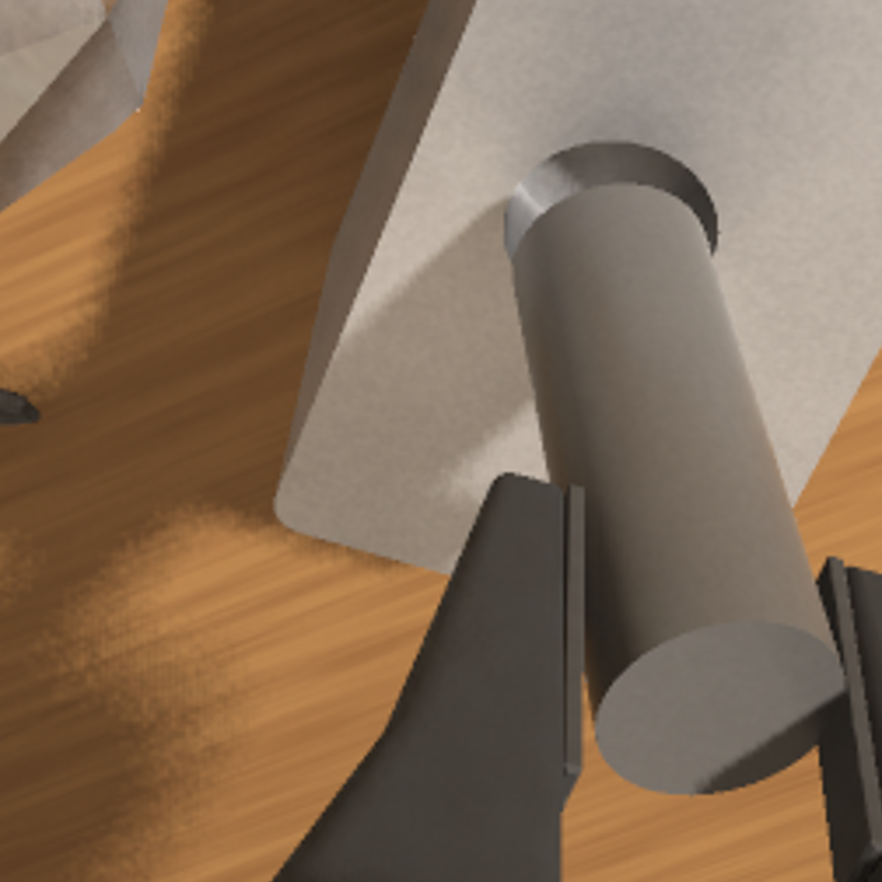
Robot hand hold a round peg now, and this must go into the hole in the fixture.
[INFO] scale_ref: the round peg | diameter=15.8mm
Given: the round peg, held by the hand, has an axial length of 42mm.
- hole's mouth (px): (610, 232)
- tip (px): (610, 262)
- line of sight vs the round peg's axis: 42°
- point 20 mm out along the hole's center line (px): (608, 395)
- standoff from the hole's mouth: 4.6 mm
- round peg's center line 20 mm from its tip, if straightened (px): (608, 435)
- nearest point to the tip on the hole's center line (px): (610, 266)
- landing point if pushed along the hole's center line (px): (610, 228)
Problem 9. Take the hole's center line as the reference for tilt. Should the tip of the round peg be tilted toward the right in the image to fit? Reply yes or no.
yes
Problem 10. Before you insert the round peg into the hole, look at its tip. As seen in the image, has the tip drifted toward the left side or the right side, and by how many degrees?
The left side, 10 degrees
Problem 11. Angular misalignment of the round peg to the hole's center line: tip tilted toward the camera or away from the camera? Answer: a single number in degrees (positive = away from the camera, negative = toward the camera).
-4
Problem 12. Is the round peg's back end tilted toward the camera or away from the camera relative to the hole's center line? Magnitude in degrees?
4° away
